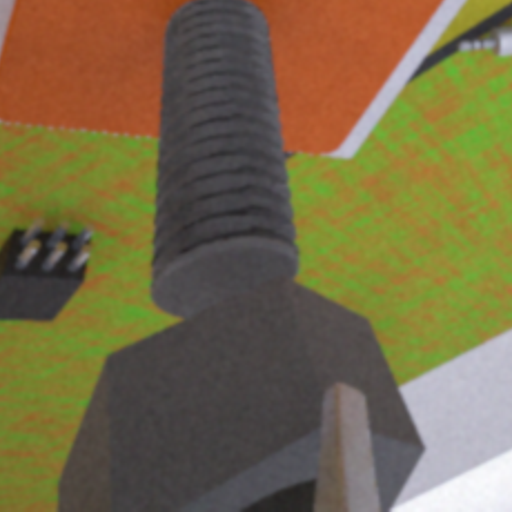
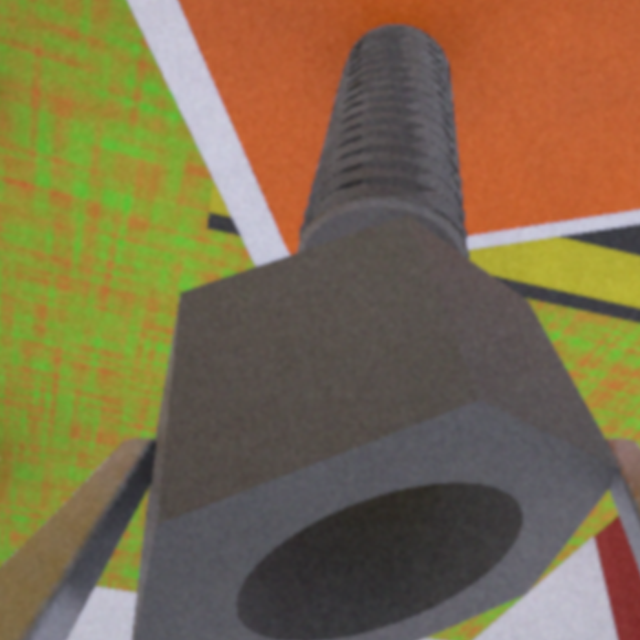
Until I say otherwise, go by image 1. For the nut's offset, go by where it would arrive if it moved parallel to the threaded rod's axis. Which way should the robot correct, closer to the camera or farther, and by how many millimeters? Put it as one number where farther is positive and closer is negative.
-3 mm

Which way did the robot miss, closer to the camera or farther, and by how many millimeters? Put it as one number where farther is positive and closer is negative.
+3 mm

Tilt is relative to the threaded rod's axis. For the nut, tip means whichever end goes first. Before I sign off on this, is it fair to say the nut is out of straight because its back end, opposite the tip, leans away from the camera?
No

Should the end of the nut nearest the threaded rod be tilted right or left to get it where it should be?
right

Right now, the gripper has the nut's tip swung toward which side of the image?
Left

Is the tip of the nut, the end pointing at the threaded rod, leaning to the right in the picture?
No
